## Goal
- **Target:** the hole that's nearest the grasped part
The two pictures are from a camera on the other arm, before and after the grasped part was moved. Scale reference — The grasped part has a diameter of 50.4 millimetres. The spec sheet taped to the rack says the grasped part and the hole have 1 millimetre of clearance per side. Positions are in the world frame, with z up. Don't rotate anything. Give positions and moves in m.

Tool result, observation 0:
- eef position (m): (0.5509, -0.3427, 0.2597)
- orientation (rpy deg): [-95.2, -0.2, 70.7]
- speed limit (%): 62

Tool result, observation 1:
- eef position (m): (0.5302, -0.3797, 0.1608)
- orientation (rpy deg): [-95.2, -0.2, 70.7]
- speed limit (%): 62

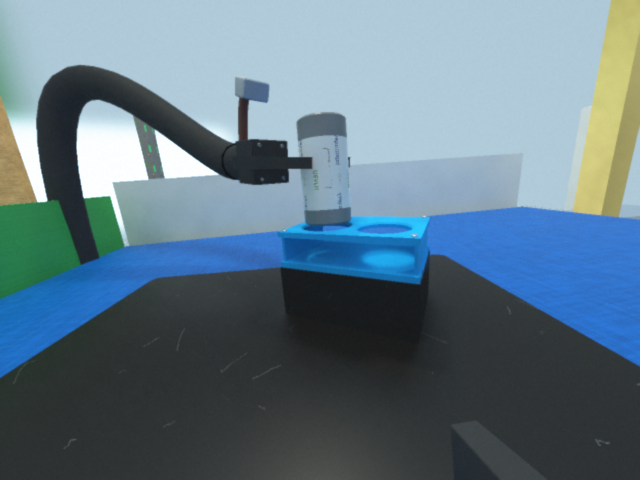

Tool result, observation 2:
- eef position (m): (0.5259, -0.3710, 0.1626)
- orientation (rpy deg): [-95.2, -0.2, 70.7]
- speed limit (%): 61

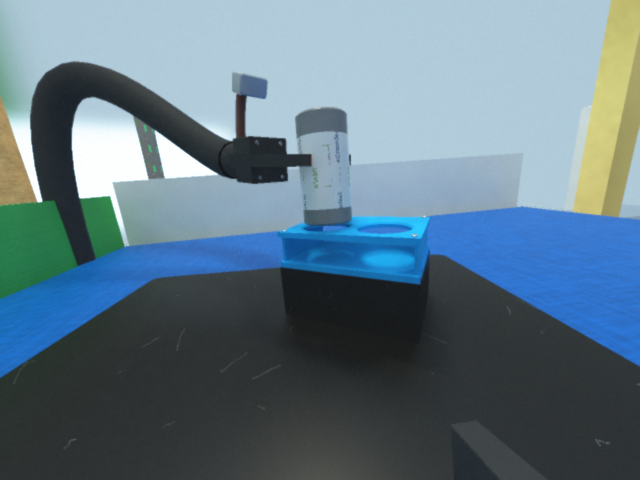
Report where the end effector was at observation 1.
(0.5302, -0.3797, 0.1608)
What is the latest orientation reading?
[-95.2, -0.2, 70.7]
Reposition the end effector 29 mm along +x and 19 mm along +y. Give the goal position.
(0.5549, -0.3520, 0.1626)
